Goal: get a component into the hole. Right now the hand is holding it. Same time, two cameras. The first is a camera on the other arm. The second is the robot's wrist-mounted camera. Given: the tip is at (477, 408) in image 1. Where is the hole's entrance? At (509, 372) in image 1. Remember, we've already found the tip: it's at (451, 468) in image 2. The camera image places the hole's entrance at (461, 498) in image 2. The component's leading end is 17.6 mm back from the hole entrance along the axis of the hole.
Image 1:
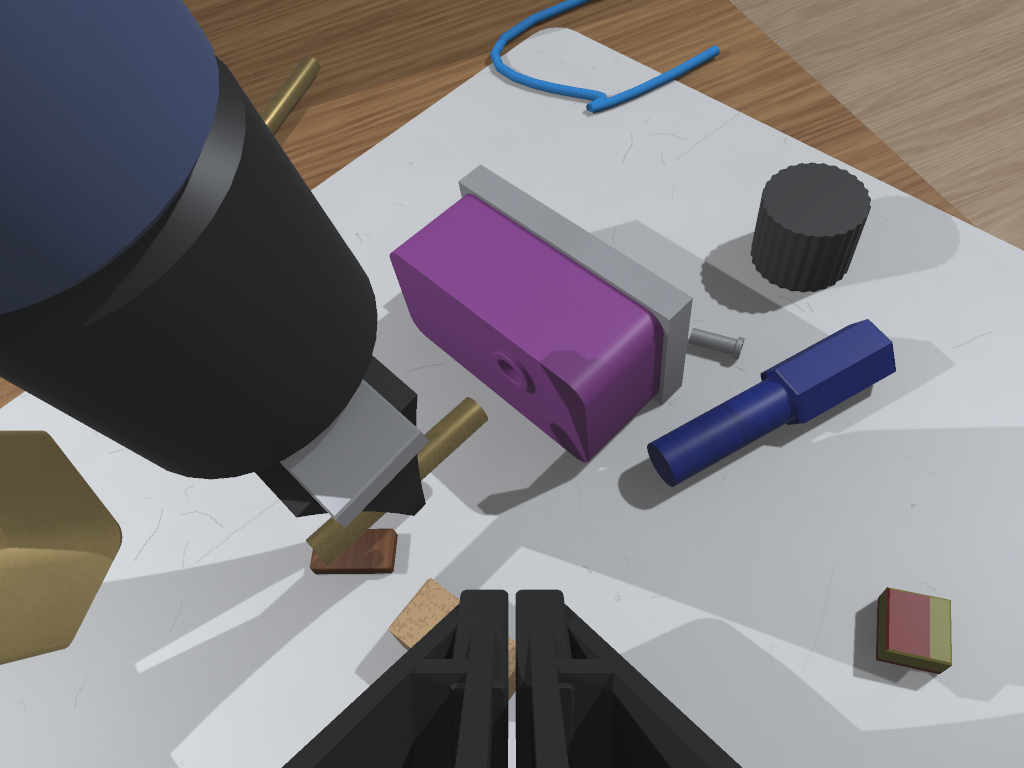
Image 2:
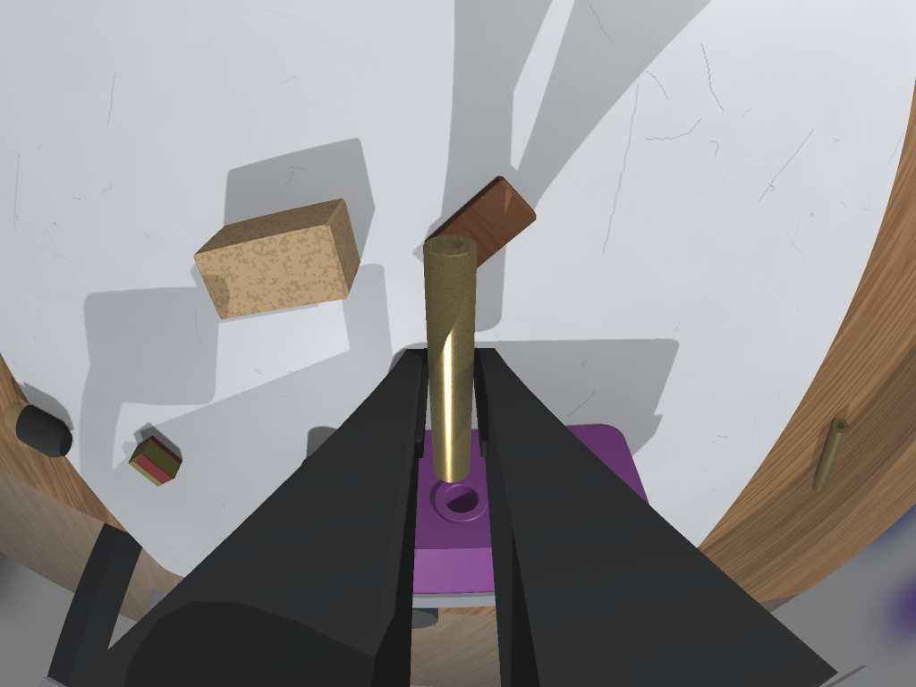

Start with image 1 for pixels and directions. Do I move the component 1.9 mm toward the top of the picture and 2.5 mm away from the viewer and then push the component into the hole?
Yes. It's already straight, so go ahead.
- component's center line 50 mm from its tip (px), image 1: (360, 514)
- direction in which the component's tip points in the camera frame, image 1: [0.71, -0.64, 0.31]
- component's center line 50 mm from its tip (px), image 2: (450, 319)
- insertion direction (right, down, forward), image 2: [0.00, 0.81, 0.59]
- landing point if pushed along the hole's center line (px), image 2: (452, 501)
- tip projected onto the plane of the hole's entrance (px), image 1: (515, 374)
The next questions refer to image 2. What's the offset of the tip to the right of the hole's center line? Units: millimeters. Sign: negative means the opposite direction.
-2.9
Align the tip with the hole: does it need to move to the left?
no
